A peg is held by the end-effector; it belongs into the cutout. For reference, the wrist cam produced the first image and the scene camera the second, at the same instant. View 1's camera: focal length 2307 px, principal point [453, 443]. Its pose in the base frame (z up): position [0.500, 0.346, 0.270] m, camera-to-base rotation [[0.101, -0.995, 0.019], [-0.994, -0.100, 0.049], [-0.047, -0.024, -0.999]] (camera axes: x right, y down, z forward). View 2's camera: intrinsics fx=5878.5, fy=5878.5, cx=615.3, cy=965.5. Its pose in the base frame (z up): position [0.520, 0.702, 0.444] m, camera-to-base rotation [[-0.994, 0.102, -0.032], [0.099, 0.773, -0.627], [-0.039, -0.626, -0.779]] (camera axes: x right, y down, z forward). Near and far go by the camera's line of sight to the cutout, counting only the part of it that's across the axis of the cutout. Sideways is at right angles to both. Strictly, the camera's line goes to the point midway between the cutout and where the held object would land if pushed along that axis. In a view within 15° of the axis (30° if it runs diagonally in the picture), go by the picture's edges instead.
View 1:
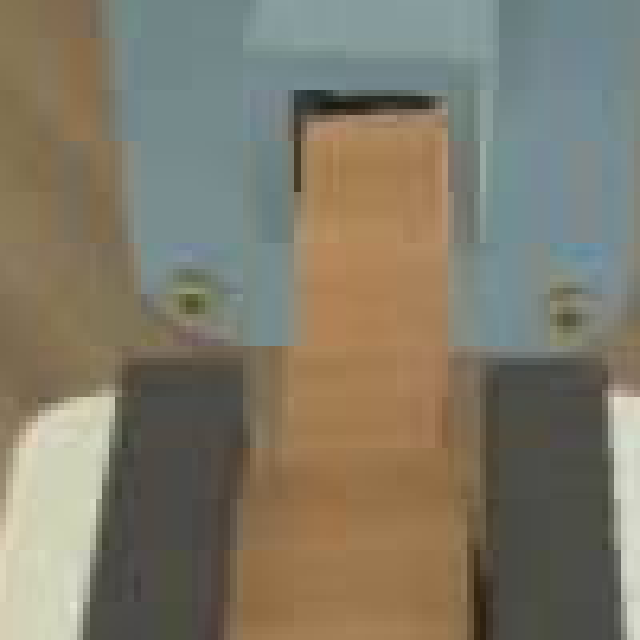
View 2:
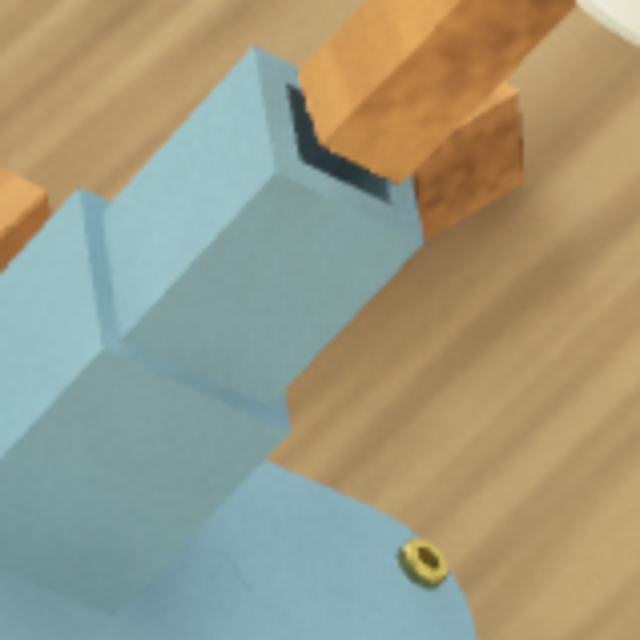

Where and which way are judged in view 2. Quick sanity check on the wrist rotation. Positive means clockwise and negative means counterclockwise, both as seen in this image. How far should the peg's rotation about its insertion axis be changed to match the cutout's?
5°
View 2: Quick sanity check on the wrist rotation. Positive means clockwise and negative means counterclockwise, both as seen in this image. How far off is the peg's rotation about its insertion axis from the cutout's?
-5°
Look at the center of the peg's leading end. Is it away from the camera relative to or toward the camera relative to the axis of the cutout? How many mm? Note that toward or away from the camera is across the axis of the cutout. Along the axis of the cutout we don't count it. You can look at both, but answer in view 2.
Away, 1.0 mm
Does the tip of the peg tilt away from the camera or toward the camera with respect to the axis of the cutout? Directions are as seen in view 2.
Toward
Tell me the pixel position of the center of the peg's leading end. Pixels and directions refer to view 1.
[380, 164]
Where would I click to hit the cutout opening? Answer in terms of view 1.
[365, 154]
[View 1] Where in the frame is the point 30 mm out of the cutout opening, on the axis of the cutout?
[311, 464]
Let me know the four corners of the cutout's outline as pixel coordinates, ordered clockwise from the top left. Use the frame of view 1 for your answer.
[290, 89], [436, 95], [437, 217], [296, 211]
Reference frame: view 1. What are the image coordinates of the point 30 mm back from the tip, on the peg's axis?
[367, 507]
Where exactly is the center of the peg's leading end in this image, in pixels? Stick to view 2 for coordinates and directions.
[345, 132]
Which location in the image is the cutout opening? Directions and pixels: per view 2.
[338, 144]
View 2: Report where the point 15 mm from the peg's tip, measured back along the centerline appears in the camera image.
[469, 4]
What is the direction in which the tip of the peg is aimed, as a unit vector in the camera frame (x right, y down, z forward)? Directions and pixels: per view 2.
[-0.66, 0.59, 0.46]
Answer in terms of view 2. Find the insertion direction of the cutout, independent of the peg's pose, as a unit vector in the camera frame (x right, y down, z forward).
[-0.62, 0.57, 0.54]
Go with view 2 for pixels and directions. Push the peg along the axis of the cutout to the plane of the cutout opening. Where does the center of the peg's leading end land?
[340, 137]
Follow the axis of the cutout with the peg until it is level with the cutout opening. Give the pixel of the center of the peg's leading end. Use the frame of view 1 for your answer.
[380, 159]
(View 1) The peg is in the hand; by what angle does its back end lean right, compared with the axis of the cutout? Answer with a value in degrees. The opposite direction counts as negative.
4
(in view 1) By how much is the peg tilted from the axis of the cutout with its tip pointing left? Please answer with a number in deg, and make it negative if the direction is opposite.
4
